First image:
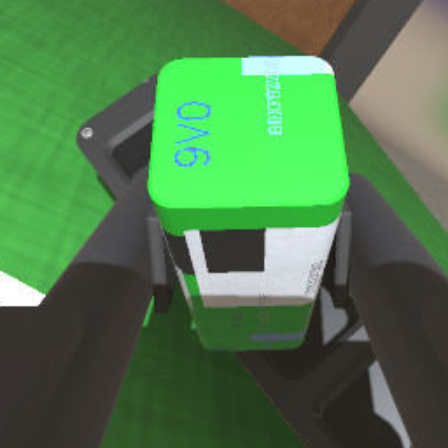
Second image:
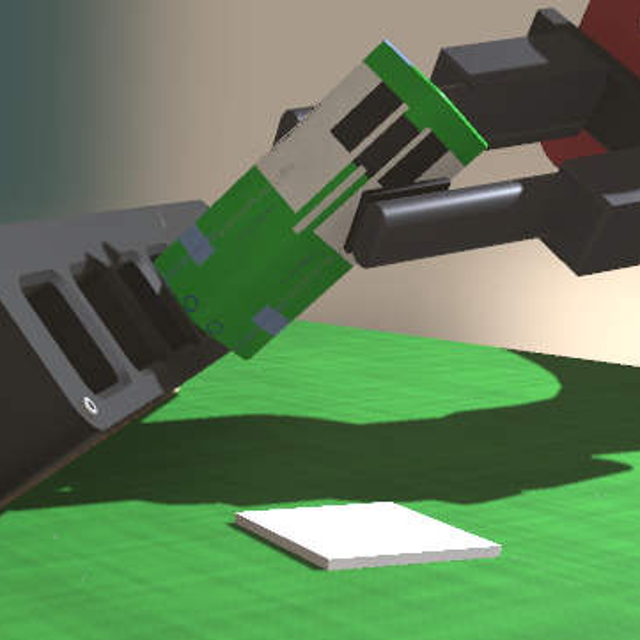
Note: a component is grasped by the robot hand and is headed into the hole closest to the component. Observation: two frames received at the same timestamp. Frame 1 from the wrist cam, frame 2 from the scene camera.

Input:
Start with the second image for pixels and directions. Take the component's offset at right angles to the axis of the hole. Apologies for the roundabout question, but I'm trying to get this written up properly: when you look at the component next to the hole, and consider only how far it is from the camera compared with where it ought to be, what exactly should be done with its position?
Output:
Move it farther from the camera

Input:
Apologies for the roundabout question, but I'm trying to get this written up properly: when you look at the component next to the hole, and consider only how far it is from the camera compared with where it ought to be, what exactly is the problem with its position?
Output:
It's too close to the camera

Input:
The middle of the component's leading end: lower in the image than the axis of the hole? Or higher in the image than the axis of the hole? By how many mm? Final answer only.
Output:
Lower, 8.6 mm

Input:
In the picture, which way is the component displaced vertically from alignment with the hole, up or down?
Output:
Down

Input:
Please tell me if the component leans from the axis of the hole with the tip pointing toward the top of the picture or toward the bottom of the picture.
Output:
Down

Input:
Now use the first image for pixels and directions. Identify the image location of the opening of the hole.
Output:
[296, 306]

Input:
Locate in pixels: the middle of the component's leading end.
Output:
[251, 299]

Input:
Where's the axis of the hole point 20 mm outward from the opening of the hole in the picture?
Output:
[290, 283]

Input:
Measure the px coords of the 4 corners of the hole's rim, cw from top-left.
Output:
[228, 301], [301, 242], [367, 311], [290, 379]

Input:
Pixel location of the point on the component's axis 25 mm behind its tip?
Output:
[250, 261]

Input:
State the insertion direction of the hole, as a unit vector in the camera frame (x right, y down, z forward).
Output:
[0.15, 0.46, 0.87]

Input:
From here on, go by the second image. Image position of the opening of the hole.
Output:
[156, 301]

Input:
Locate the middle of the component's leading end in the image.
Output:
[199, 312]

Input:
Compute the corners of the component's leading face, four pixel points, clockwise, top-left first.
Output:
[149, 260], [204, 300], [249, 363], [194, 324]

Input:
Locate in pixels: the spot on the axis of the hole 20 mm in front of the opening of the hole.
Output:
[220, 255]

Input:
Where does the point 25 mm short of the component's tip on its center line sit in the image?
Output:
[276, 241]

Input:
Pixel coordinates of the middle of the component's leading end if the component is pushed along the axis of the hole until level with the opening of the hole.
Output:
[170, 332]

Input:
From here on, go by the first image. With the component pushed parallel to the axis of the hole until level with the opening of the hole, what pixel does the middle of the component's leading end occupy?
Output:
[256, 309]

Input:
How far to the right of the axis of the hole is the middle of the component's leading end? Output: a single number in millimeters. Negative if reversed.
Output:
-10.6

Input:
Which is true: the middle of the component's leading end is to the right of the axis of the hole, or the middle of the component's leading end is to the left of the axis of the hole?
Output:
Left
